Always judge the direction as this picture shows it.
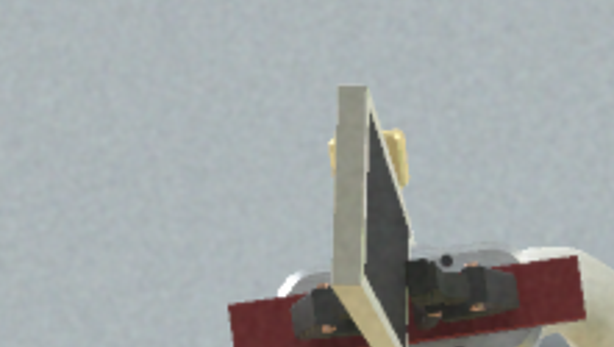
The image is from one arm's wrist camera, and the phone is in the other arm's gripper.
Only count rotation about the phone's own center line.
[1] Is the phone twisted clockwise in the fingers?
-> Yes
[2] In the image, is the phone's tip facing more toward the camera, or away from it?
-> Toward
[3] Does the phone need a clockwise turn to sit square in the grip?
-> No
